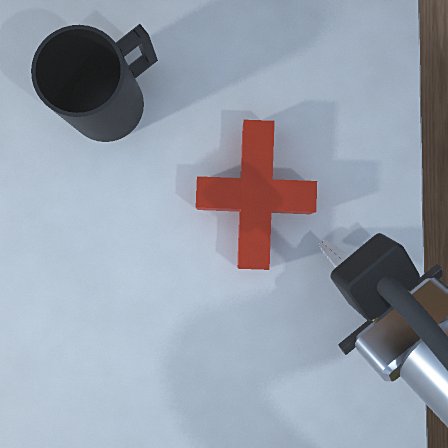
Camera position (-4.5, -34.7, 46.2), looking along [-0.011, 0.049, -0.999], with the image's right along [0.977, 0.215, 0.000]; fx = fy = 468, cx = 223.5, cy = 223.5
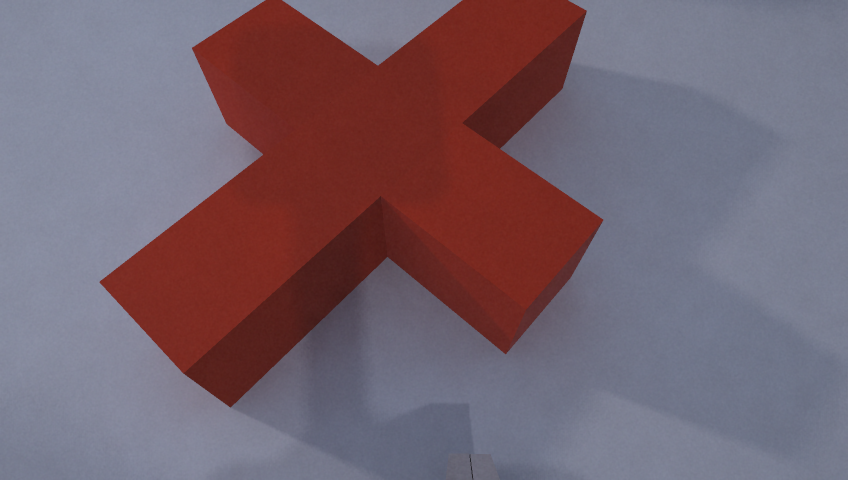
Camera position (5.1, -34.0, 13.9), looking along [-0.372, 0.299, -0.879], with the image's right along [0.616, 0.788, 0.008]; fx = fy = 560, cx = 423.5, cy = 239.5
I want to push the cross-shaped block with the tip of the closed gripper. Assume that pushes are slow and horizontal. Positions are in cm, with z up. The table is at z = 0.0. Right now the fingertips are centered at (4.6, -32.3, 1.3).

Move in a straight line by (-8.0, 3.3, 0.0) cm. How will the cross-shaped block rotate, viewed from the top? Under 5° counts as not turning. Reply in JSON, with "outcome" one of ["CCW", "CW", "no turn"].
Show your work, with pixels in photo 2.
The push goes from (468, 465) to (374, 147).
In photo 2, it goes mostly up.
The center of mass is at (382, 163). Projected to the push's height, it's at (383, 168).
The push's line passes through the center of mass.
Pushing up, through the center of mass, slides it with almost no turn.
Answer: {"outcome": "no turn"}

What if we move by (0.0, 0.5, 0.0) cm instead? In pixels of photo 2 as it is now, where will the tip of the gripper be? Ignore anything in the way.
(487, 449)

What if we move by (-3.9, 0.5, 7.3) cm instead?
(339, 102)
